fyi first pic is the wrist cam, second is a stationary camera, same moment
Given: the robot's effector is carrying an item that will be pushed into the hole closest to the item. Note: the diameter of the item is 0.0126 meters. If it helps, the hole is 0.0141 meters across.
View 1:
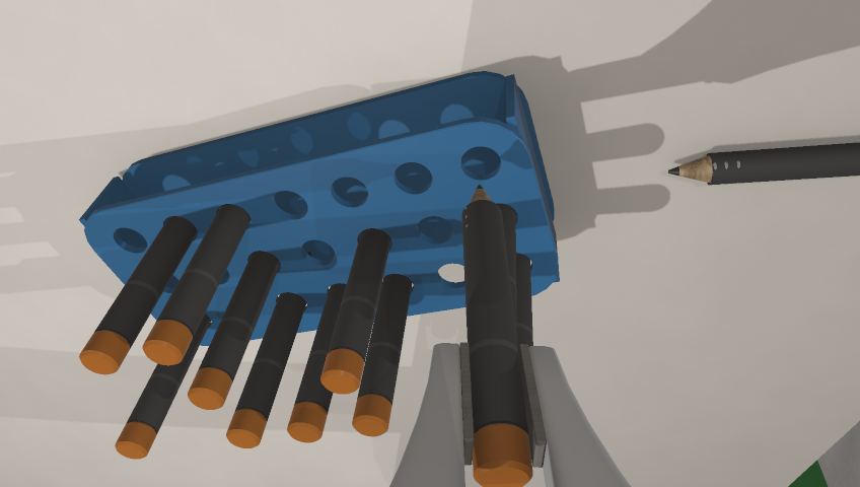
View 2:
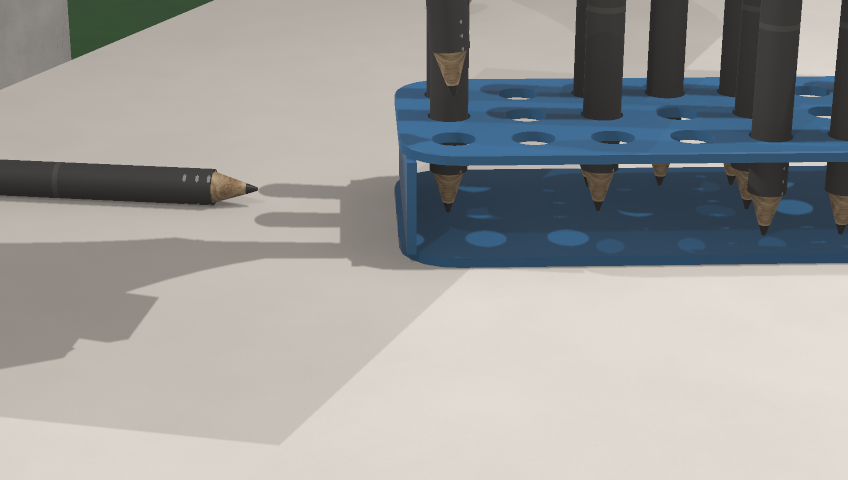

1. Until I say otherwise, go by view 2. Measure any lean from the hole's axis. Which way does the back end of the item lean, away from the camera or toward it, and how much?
Away from the camera, 1.8 degrees.
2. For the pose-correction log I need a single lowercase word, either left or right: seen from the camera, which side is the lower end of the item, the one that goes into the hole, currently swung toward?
right
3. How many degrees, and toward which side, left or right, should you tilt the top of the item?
4.7 degrees, right
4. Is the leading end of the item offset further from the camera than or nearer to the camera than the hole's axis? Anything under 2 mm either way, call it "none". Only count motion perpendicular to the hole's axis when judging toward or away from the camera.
none
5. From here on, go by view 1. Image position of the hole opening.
(480, 163)
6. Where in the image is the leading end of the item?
(479, 186)
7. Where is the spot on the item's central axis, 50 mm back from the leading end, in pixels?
(488, 298)
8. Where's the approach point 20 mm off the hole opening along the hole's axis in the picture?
(478, 198)
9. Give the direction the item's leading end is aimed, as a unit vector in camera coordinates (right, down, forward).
[0.01, -0.67, 0.74]
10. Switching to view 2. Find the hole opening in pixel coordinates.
(453, 138)
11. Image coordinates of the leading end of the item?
(453, 96)
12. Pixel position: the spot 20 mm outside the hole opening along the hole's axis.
(454, 77)
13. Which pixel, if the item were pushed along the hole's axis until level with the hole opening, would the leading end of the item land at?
(453, 139)
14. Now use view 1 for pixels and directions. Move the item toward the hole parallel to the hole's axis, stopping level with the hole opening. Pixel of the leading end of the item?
(481, 162)
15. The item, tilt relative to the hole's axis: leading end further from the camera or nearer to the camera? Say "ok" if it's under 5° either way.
ok
